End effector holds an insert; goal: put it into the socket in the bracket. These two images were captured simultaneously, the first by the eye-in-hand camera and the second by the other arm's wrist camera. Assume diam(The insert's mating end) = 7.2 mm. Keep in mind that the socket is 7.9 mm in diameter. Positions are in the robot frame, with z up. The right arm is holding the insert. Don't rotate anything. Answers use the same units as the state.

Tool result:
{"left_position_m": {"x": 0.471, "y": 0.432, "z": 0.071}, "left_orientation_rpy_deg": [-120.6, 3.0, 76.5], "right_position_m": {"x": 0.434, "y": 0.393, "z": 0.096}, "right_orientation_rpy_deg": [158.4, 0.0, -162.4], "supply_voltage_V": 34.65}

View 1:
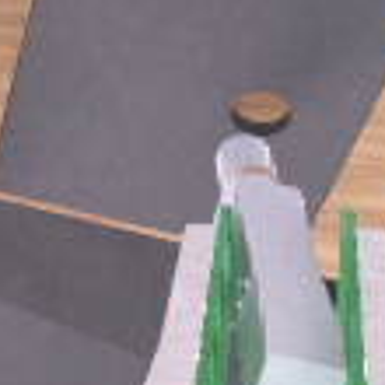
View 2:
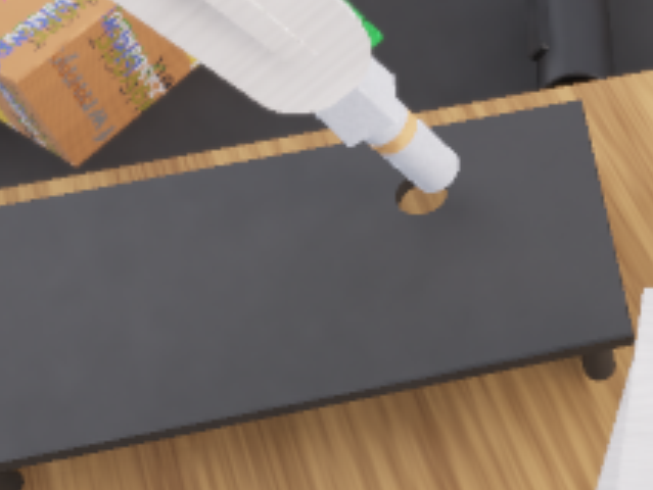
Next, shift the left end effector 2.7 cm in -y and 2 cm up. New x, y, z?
{"x": 0.471, "y": 0.405, "z": 0.091}
